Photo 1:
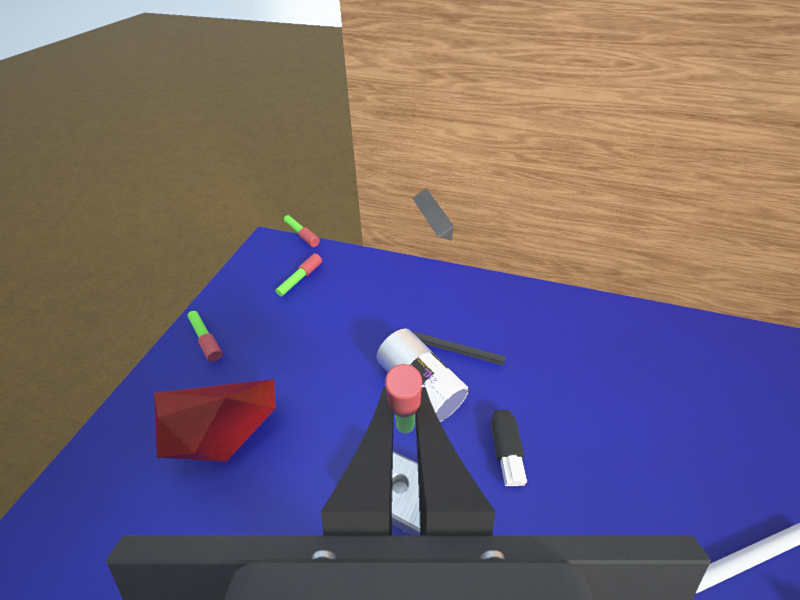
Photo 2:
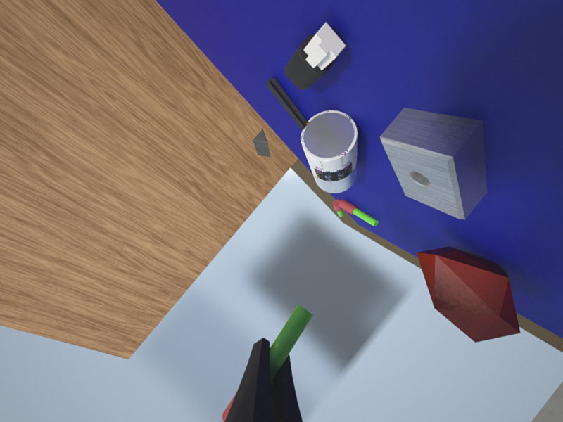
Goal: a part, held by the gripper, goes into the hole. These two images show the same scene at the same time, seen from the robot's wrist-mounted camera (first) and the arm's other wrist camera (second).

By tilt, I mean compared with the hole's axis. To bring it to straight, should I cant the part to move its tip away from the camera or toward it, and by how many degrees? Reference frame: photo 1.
Tip toward the camera, 11°
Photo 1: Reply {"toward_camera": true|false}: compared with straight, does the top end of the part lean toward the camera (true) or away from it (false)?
{"toward_camera": true}
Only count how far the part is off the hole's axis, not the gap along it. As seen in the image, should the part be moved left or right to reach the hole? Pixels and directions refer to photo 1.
Left
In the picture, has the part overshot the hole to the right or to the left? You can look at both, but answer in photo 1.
It has overshot to the right.
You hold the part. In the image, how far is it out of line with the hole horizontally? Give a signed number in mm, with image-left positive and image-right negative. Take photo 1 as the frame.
-3 mm
